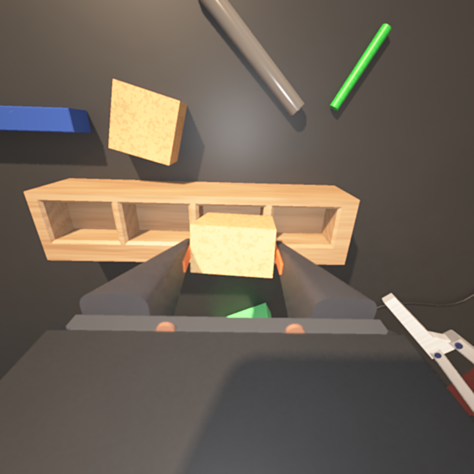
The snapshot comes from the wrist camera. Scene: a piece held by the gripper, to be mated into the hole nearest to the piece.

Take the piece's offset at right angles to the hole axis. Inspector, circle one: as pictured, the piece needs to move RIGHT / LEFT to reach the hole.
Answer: Left
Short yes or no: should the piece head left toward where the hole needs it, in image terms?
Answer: Yes
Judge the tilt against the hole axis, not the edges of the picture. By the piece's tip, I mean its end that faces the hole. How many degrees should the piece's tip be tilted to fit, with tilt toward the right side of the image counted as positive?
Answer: -6°
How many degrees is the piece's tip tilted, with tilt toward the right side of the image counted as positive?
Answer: 6°
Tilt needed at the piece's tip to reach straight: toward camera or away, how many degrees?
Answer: Toward, 10°
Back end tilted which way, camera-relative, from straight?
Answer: Toward the camera.
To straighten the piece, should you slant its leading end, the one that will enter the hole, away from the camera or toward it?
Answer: toward
